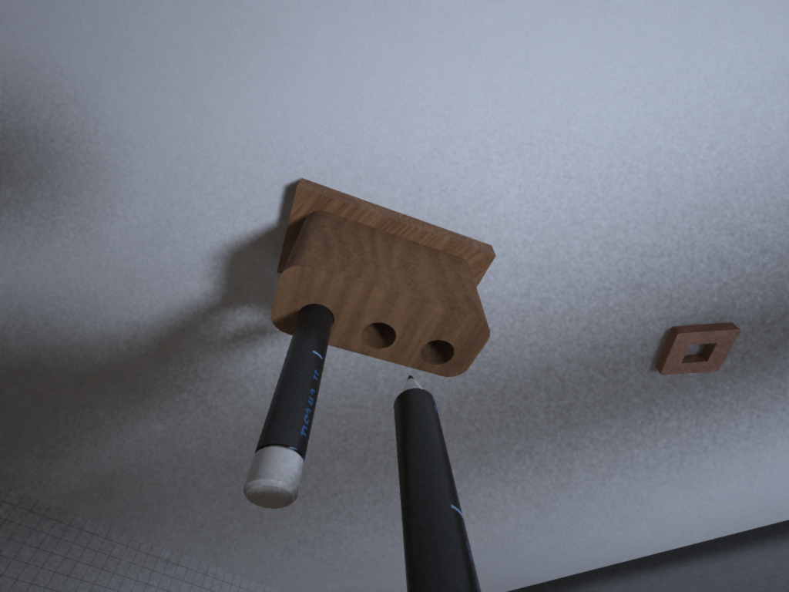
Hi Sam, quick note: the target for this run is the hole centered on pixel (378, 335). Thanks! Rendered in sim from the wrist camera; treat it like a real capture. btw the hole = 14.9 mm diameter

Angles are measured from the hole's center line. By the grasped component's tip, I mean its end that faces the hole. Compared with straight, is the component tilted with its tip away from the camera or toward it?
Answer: It's tilted with its tip away from the camera.

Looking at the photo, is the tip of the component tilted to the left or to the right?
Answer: To the left.

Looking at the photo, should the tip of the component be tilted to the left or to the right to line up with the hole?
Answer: To the right.

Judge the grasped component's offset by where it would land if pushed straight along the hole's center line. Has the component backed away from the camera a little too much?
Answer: No

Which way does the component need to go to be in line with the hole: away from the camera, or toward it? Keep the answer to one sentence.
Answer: It needs to go away from the camera.

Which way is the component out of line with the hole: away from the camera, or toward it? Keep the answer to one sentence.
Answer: It is out of line toward the camera.

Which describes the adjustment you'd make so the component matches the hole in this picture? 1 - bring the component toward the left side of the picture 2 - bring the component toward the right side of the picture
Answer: 1
